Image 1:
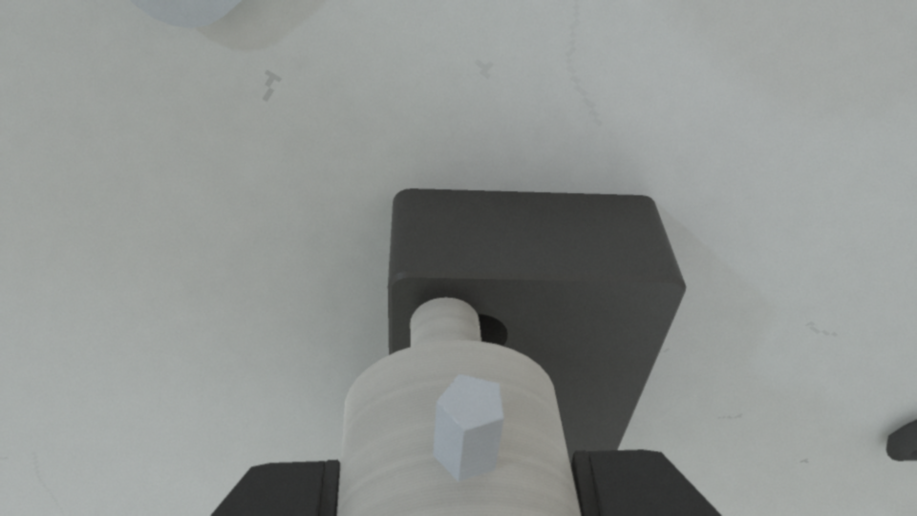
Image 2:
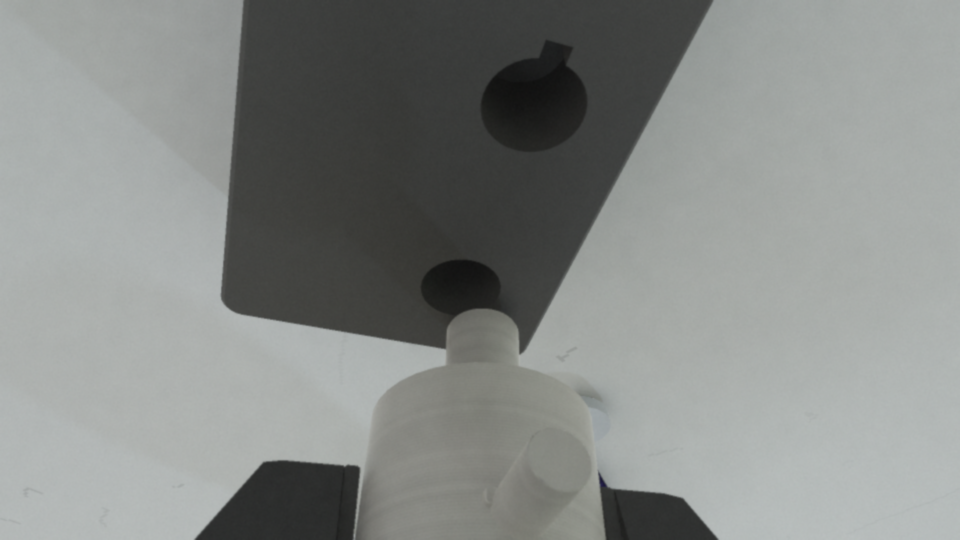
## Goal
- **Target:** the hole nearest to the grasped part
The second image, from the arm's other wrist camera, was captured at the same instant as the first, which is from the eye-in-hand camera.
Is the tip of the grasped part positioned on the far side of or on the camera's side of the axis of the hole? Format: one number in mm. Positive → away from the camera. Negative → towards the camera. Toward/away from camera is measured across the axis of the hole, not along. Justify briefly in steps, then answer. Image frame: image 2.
Image 2: tip at (482, 331), hole at (460, 288)
Image 1: tip at (444, 320), hole at (473, 336)
Let g be the gap along the axis, d the offset away from image 2's camera, and s the offset to the right in image 2
s ≈ 2.3 mm
In image 2 it looks 5.0 mm out along the axis: 0.71 g + 0.7 d - 0.01 s = 5.0
In image 1 it looks -2.2 mm out along the axis: 0.78 g - 0.62 d + 0.12 s = -2.2
Solving: g = 1.4 mm, d = 5.8 mm
=> 5.8
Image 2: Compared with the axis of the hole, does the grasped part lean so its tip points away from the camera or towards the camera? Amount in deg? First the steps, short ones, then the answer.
Tip at (482, 331)
20 mm back along its center line: (480, 490)
If it were straight, that would be at (489, 488)
The difference has a component of 2.6 px away from the camera
At about 5.23 px/mm, that's 2.6 / 5.23 = 0.5 mm
Its rear end leans asin(0.5 / 20) = 1° that way, so its tip points towards the camera
=> towards, 1°
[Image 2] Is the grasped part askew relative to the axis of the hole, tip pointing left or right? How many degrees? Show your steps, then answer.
Tip at (482, 331)
20 mm back along its center line: (480, 490)
If it were straight, that would be at (489, 488)
The difference has a component of 9.1 px left
At about 10.35 px/mm, that's 9.1 / 10.35 = 0.9 mm
Its rear end leans asin(0.9 / 20) = 3° that way, so its tip points right
=> right, 3°
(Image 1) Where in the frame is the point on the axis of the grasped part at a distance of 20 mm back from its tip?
(454, 466)
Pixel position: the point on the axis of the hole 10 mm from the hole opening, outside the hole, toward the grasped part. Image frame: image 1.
(477, 402)
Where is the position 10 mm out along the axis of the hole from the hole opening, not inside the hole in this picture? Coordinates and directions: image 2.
(462, 358)
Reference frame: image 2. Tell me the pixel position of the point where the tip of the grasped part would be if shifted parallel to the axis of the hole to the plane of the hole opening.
(482, 322)
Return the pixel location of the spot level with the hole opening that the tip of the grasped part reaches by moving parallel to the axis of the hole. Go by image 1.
(444, 311)
